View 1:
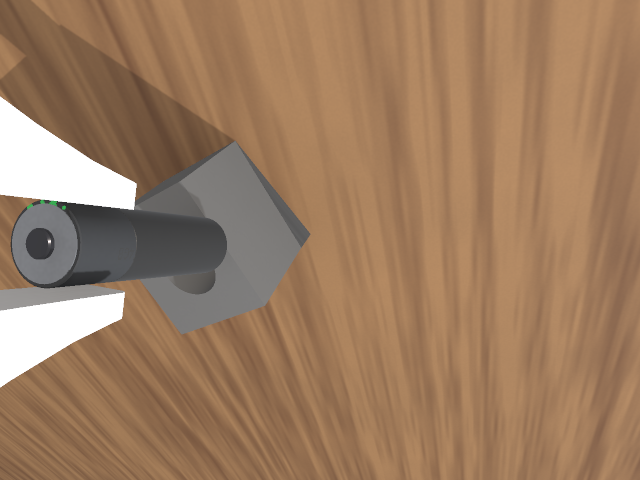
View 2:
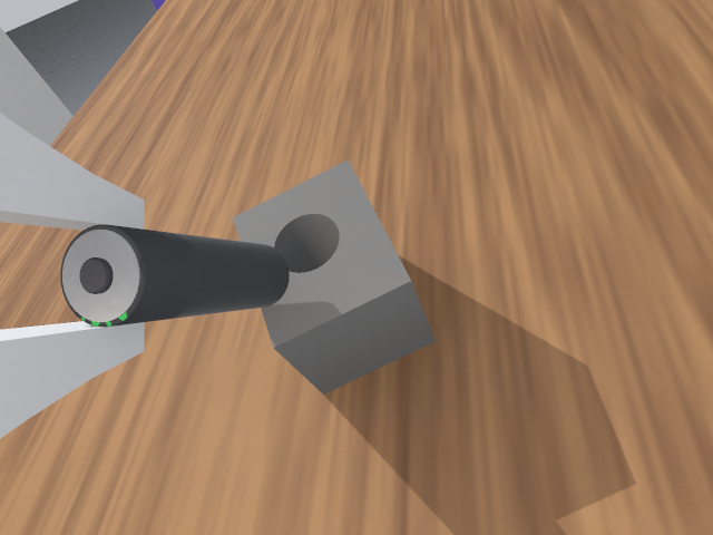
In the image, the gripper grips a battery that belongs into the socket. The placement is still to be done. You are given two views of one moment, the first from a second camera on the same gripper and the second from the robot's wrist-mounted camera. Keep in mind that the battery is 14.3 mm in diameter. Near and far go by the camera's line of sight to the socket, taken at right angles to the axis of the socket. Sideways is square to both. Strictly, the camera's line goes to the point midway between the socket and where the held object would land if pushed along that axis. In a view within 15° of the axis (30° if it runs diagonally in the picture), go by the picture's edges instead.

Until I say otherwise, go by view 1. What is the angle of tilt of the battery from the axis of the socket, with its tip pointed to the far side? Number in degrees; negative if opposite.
+21
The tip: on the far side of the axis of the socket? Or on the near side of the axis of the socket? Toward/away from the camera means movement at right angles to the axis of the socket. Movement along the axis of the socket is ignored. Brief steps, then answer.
View 1: tip at [202, 245], socket at [188, 269]
View 2: tip at [260, 275], socket at [306, 242]
Let g be the gap along the axis, d the offset away from view 1's camera, and s the offset to the right in view 1
s ≈ -1.8 mm
In view 1 it looks -7.0 mm out along the axis: 0.7 g + 0.71 d + 0.01 s = -7.0
In view 2 it looks -12.7 mm across the axis (right is positive): 0.99 d - 0.14 s = -12.7
Solving: g = 3.3 mm, d = -13.1 mm
=> near side
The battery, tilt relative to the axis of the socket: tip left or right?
right
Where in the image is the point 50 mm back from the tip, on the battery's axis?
[43, 243]
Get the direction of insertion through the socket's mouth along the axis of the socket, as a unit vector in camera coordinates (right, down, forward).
[0.28, -0.48, 0.83]
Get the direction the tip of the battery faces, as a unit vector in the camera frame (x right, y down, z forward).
[0.28, 0.00, 0.96]
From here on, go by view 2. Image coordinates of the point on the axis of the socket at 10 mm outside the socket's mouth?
[290, 218]
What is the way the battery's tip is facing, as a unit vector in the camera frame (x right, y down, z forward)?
[0.28, 0.00, 0.96]
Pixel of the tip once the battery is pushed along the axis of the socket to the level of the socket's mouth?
[266, 282]
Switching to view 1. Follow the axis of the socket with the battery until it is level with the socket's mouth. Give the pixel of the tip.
[208, 239]
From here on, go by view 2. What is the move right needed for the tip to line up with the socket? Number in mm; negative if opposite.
+12.9
